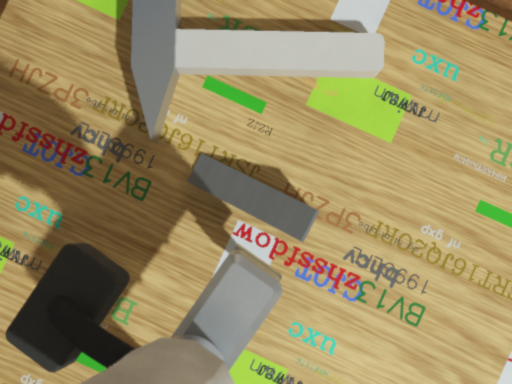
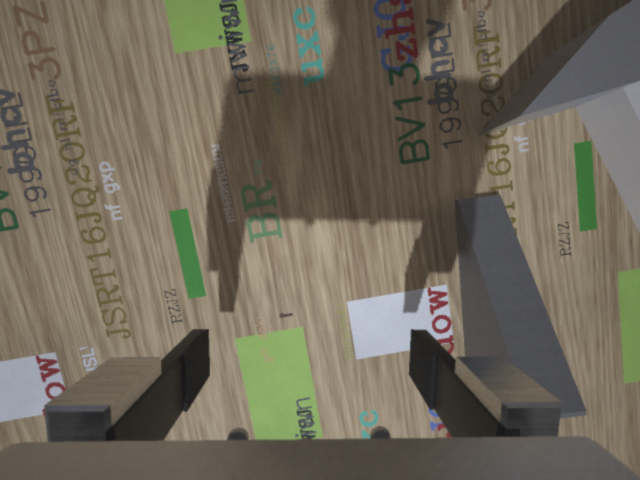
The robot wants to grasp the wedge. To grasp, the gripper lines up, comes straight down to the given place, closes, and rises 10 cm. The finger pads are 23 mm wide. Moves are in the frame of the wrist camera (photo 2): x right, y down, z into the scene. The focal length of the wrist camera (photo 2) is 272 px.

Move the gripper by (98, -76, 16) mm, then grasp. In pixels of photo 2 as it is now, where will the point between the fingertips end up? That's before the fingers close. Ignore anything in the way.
(491, 200)

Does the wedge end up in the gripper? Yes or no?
Yes
